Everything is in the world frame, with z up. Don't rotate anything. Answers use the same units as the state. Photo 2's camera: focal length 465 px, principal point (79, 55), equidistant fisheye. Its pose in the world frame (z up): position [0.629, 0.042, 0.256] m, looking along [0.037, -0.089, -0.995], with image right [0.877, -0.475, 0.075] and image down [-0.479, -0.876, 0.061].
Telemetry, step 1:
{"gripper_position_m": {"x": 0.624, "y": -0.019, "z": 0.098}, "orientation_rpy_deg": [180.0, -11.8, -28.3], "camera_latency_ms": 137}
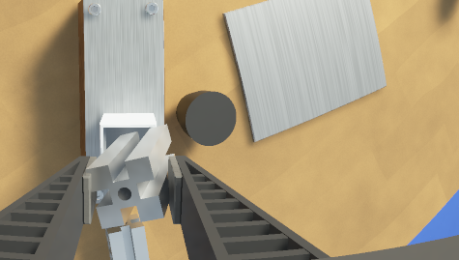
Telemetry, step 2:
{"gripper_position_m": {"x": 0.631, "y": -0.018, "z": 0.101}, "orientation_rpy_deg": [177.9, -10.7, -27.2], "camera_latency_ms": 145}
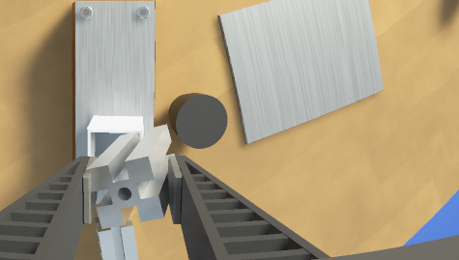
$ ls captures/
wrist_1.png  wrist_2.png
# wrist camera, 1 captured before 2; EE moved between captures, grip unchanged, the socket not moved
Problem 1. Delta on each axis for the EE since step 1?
{"x": 0.007, "y": 0.001, "z": 0.003}
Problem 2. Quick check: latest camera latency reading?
145 ms
